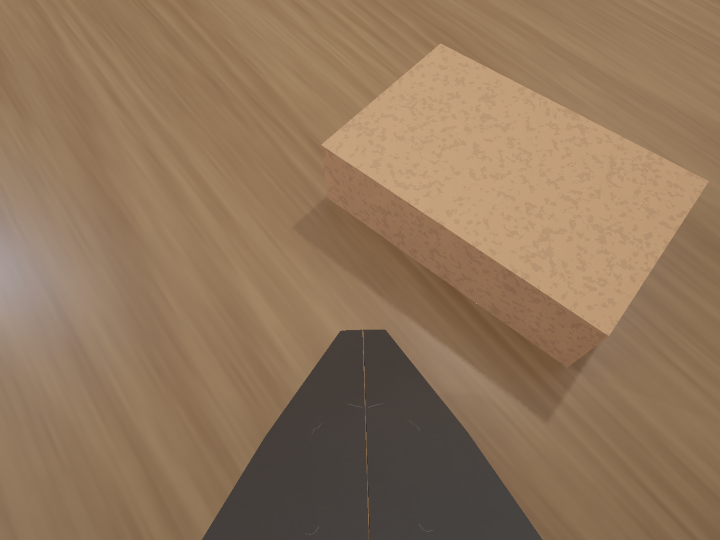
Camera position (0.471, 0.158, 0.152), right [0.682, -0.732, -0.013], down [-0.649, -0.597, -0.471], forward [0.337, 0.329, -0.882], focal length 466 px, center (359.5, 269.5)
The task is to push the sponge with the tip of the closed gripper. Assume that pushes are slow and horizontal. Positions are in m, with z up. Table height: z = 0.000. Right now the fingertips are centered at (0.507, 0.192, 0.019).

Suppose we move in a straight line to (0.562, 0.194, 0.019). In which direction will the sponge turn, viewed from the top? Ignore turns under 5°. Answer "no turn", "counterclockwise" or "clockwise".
no turn

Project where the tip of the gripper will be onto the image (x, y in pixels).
(468, 220)
